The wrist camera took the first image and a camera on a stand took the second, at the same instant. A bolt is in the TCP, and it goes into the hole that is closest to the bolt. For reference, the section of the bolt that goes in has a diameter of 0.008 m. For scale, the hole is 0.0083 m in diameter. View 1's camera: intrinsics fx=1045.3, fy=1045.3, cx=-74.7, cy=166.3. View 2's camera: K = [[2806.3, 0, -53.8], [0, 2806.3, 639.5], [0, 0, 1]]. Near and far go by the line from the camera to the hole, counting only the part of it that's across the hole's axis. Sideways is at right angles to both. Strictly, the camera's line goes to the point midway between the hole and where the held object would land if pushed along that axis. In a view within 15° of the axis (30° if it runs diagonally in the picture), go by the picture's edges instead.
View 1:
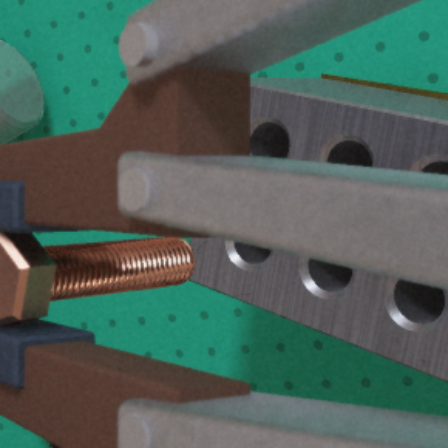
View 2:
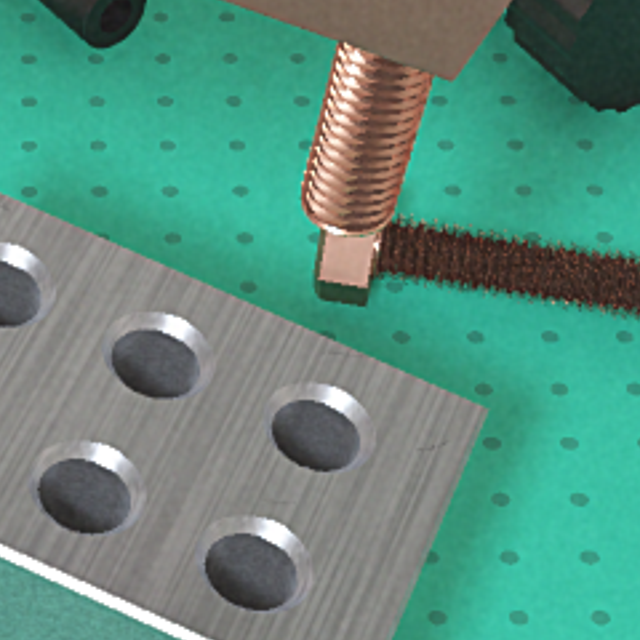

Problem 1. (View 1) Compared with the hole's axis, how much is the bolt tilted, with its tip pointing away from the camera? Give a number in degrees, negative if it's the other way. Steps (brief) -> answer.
Tip at (175, 260)
30 mm back along its center line: (51, 273)
If it were straight, that would be at (36, 279)
The difference has a component of 14.8 px toward the camera
At about 4.69 px/mm, that's 14.8 / 4.69 = 3.2 mm
Its rear end leans asin(3.2 / 30) = 6° that way, so its tip points away from the camera
Final answer: 6

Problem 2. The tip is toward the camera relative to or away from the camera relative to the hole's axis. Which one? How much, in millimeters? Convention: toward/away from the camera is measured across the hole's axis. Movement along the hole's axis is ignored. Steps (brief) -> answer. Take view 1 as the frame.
View 1: tip at (175, 260), hole at (248, 242)
View 2: tip at (346, 204), hole at (319, 427)
Let g be the gap along the axis, d the offset away from view 1's camera, and s the offset downward in view 1
s ≈ 1.5 mm
In view 1 it looks 11.6 mm out along the axis: 0.61 g + 0.8 d - 0.01 s = 11.6
In view 2 it looks -5.4 mm across the axis (right is positive): 0.93 d - 0.37 s = -5.4
Solving: g = 25.9 mm, d = -5.2 mm
Final answer: Toward, 5.2 mm

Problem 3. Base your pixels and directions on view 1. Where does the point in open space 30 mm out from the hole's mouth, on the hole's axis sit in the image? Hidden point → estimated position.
(133, 256)

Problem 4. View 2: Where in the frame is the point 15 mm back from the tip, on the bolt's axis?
(382, 70)

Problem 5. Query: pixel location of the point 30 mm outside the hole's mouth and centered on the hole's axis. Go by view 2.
(424, 192)

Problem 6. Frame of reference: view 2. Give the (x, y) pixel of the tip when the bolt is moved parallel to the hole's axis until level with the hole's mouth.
(261, 407)

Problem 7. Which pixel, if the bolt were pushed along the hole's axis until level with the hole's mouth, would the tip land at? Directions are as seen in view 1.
(274, 247)

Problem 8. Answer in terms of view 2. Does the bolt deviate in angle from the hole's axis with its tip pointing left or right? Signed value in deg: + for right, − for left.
5
